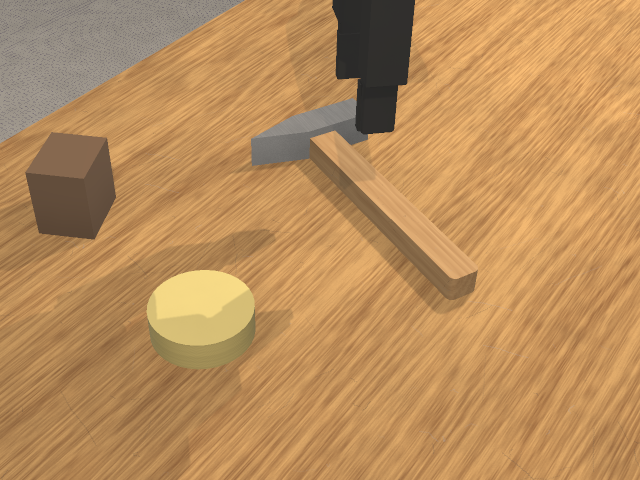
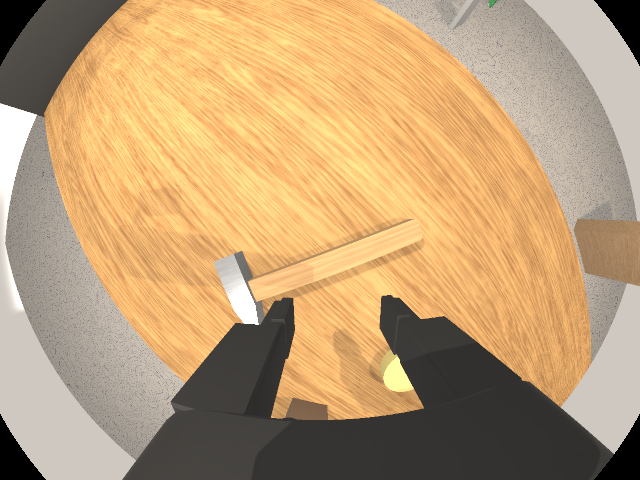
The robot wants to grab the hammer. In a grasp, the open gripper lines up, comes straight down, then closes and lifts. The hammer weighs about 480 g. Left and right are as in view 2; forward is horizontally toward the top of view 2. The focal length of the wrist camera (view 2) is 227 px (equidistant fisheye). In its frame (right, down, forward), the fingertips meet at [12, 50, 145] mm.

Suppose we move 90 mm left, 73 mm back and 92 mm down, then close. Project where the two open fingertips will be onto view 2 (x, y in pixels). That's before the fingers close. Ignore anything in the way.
[232, 336] and [278, 339]

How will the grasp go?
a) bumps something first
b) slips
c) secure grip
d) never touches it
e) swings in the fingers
e
